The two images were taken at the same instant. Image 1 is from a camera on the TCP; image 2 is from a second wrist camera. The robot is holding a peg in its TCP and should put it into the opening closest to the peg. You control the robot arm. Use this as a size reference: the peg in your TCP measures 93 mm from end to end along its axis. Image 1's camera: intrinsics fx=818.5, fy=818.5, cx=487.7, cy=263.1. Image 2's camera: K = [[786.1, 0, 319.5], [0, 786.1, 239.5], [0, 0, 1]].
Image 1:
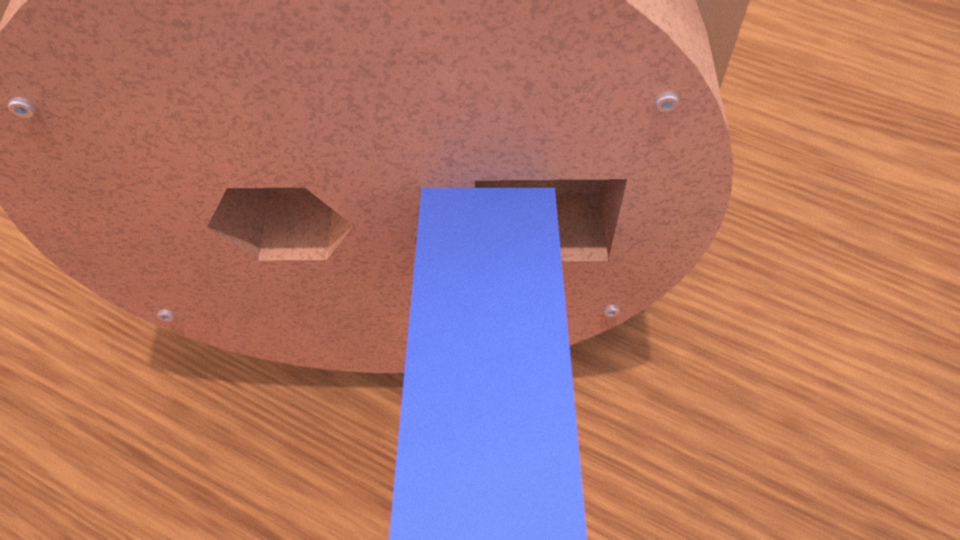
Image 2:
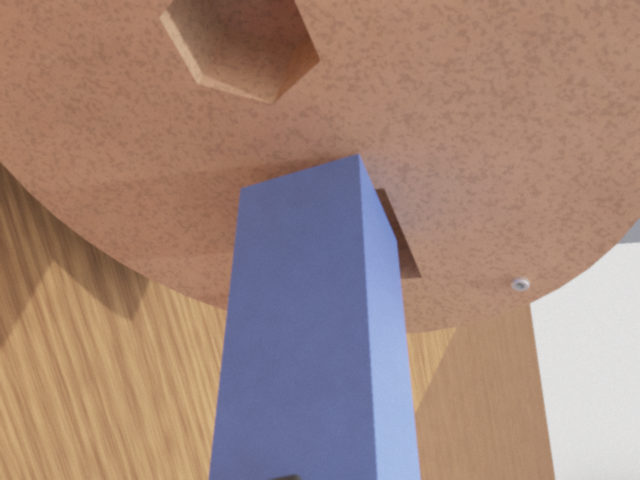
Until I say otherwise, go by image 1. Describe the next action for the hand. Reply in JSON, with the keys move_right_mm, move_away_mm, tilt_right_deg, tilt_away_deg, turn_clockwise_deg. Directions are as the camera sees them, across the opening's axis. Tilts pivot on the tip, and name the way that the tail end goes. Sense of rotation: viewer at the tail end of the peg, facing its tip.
{"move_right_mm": 12.6, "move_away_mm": 0.8, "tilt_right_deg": 0, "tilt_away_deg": 14, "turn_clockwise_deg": 0}
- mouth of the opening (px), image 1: (546, 223)
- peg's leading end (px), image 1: (488, 237)
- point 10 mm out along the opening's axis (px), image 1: (548, 262)
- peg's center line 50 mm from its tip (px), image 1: (488, 434)
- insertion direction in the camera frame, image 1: [-0.01, -0.85, 0.53]
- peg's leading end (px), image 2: (321, 215)
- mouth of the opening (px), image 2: (342, 240)
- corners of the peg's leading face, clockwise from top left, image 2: (240, 188), (358, 153), (396, 240), (287, 269)
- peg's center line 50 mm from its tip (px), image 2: (321, 404)
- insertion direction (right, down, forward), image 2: [0.22, -0.75, 0.63]
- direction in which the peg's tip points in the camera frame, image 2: [0.00, -0.70, 0.72]
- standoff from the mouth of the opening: 3.5 mm
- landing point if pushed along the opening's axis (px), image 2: (324, 204)
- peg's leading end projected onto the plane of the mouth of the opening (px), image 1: (488, 223)
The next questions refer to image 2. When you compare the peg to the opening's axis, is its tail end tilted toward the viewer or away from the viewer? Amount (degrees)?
toward, 8 deg
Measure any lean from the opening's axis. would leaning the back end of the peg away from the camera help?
yes
